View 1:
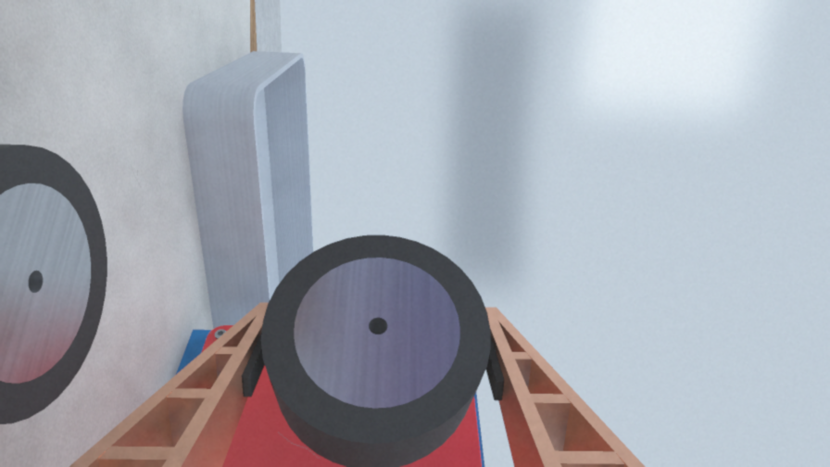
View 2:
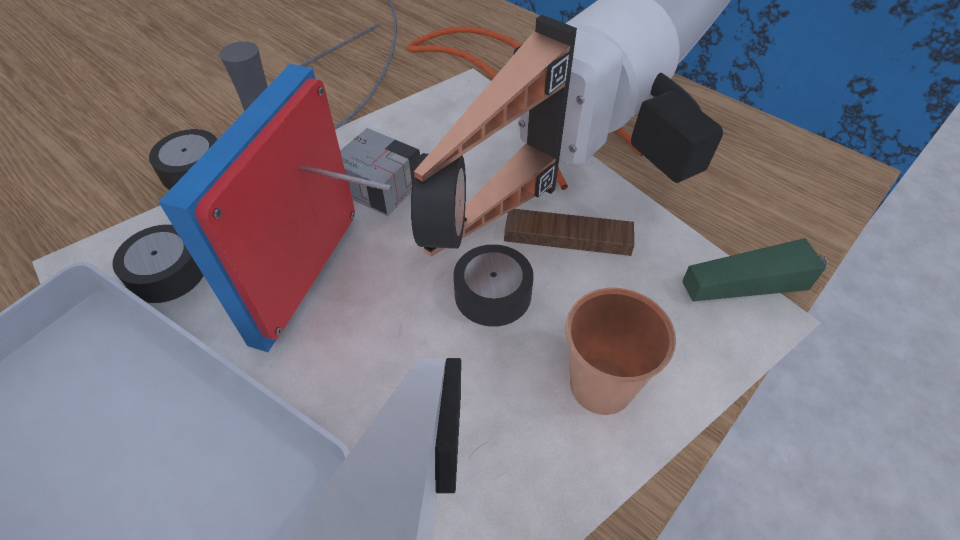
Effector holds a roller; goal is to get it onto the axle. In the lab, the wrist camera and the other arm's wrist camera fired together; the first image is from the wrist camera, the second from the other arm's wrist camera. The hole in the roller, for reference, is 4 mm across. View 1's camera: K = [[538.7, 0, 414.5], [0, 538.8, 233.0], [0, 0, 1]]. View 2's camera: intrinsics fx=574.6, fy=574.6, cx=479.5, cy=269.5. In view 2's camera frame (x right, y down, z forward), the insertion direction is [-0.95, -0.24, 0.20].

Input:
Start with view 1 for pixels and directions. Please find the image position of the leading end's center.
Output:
(376,365)
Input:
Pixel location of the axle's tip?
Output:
(391,402)
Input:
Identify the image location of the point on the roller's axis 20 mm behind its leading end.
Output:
(378,326)
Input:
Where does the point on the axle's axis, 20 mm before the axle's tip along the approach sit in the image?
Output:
(393,354)
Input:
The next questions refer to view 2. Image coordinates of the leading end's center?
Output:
(420,200)
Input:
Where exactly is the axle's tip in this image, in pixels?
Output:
(390,188)
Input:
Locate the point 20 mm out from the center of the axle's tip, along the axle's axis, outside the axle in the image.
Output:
(427,196)
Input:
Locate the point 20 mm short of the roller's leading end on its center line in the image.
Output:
(459,202)
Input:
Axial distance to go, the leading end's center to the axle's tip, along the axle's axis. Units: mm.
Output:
15.9 mm
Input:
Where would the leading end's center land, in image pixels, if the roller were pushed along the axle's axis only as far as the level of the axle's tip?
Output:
(391,193)
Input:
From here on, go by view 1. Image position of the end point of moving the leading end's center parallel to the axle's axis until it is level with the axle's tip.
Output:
(376,402)
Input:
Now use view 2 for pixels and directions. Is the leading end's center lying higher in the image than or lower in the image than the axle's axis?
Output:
lower
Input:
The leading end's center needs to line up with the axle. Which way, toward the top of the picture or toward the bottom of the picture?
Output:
up
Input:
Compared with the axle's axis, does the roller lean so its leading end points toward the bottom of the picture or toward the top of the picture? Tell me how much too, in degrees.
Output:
down, 10 degrees
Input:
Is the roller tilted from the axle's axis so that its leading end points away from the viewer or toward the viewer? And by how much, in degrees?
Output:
toward, 7 degrees
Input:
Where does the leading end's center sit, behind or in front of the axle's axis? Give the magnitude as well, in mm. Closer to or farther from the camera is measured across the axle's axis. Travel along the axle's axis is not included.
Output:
behind, 3.1 mm
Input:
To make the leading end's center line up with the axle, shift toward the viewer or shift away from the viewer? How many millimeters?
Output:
toward, 3.1 mm
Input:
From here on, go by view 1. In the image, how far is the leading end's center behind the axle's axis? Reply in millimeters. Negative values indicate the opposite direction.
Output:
-0.1
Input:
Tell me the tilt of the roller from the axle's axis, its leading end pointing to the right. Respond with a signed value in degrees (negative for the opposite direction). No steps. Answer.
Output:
-2
